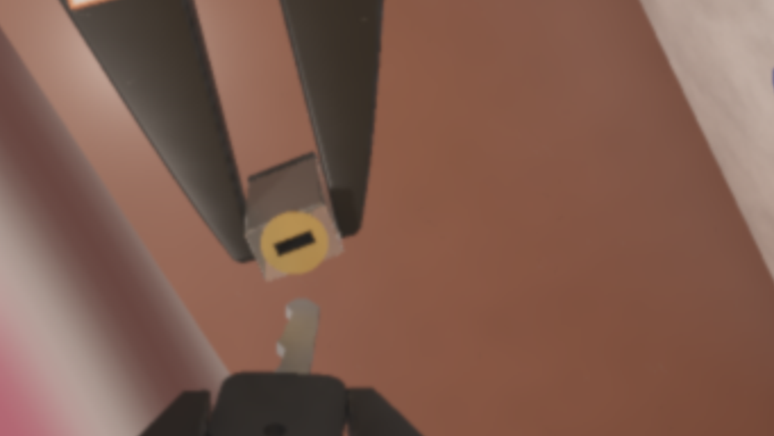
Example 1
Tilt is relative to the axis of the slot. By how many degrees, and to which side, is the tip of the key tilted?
8° to the right
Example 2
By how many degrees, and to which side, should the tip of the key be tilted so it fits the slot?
8° to the left
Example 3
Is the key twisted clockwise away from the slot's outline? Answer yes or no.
Yes
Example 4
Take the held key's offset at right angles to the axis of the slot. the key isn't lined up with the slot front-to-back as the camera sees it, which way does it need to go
forward, toward the camera
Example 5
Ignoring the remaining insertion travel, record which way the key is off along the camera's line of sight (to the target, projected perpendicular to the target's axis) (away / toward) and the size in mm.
Away, 14.0 mm
